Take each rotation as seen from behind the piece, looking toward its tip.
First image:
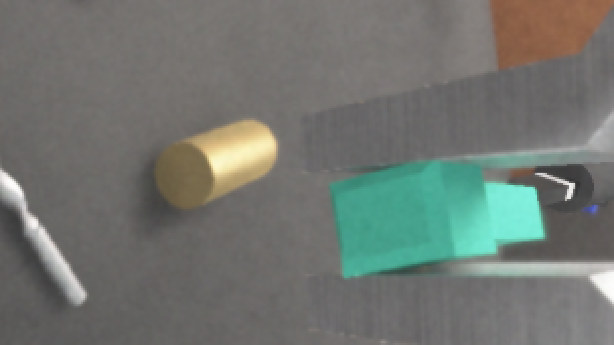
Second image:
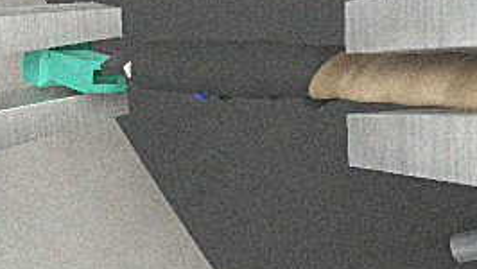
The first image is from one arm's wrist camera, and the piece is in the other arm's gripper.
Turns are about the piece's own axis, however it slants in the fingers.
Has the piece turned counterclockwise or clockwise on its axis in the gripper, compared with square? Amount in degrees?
30 degrees counterclockwise
